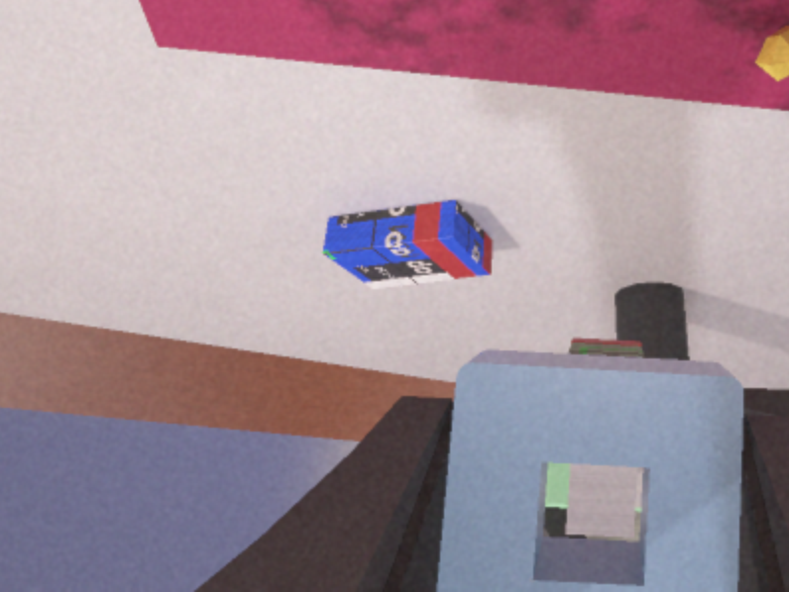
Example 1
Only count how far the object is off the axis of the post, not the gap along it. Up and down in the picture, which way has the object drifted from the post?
Up
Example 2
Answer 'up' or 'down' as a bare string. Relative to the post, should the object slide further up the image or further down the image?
down
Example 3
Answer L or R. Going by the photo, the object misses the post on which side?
L
